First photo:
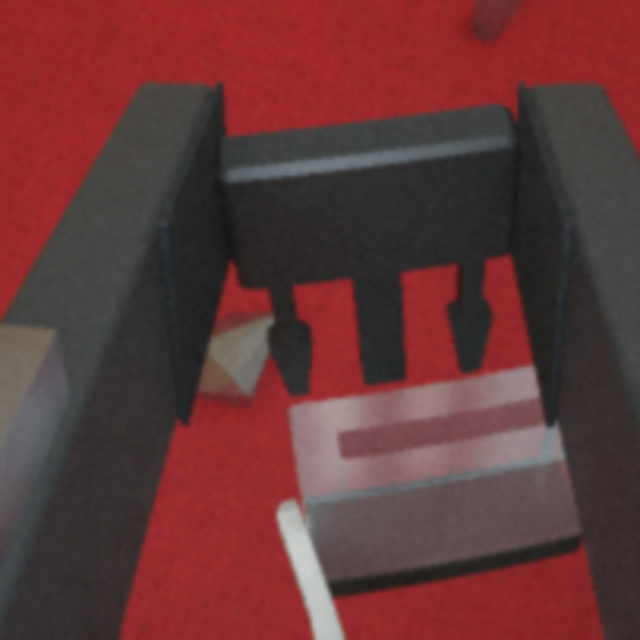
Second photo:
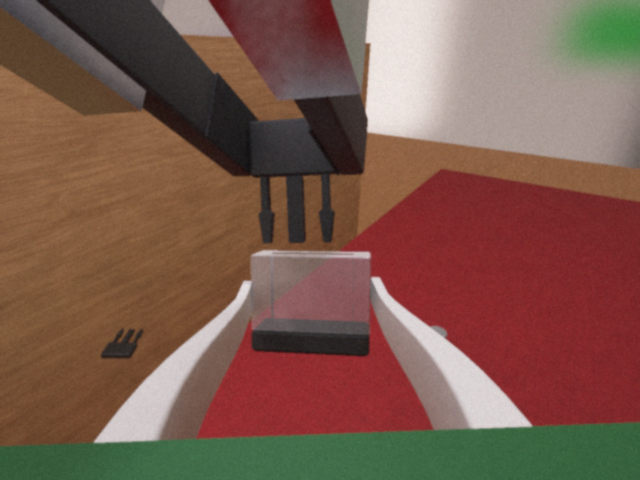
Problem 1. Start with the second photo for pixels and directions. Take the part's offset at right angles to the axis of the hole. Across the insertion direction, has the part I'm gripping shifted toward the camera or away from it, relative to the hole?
It has shifted away from the camera.

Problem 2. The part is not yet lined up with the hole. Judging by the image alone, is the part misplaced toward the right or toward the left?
Toward the left

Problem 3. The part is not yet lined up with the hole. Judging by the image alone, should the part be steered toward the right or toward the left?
Toward the right

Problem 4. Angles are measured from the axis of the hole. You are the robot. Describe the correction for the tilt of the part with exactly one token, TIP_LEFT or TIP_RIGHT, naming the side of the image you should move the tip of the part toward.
TIP_LEFT
